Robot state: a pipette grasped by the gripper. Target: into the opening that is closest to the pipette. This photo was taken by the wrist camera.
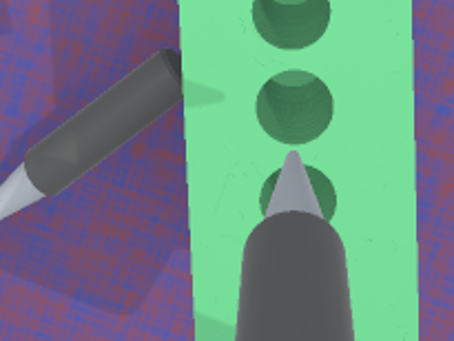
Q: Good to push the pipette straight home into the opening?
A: Yes. It's lined up and straight, so slide it straight in.

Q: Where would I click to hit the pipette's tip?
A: (293, 156)

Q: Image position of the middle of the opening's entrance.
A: (294, 107)

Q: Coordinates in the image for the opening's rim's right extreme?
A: (333, 106)

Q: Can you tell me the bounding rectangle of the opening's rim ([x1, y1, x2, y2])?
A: [255, 69, 333, 144]

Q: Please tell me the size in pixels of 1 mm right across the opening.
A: 5.1

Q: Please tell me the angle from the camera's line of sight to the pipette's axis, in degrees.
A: 26°

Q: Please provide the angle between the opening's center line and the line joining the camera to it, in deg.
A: 23°

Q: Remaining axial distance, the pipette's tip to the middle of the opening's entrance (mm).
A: 22.8 mm

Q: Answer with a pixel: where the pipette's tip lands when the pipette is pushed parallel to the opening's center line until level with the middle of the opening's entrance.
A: (291, 102)
